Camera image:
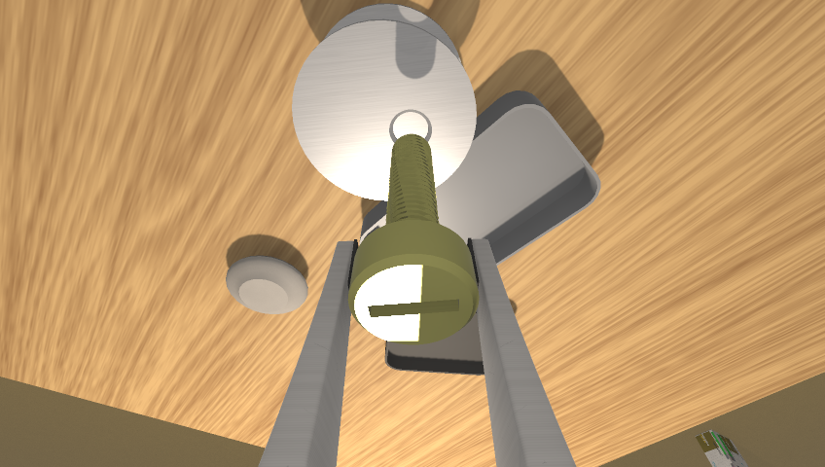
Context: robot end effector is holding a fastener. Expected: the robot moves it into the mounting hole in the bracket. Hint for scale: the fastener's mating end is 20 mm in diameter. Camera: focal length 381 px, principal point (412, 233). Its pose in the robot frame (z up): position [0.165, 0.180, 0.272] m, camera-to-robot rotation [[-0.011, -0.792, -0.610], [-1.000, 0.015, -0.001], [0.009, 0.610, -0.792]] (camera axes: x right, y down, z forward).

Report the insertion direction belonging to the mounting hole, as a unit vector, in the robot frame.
[0.00, 0.00, -1.00]
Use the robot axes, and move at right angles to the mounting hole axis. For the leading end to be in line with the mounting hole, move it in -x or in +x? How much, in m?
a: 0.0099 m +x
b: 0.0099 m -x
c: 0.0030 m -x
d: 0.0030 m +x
c
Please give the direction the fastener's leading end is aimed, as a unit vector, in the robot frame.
[0.00, 0.00, -1.00]
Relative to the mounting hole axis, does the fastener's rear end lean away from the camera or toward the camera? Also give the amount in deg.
0 degrees
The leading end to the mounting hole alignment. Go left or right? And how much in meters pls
left, 0.0002 m
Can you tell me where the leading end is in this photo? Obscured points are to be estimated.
(411, 151)
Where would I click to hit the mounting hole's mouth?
(410, 130)
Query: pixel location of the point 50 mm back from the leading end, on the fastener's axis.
(412, 207)
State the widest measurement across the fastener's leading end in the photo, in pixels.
36 px
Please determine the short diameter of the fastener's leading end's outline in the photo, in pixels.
33 px
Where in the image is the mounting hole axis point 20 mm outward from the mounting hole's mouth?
(410, 145)
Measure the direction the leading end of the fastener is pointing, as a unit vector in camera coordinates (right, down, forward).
[-0.01, -0.61, 0.79]
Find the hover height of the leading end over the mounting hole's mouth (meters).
0.0337 m
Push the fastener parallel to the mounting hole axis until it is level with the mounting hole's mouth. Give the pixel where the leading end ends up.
(410, 125)
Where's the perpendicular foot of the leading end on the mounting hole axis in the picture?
(411, 157)
